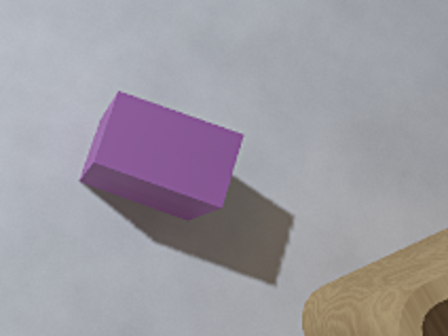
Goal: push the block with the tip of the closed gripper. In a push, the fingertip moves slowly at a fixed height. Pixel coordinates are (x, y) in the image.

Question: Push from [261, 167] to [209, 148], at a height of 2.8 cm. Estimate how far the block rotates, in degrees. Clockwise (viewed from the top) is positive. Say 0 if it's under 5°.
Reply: -16
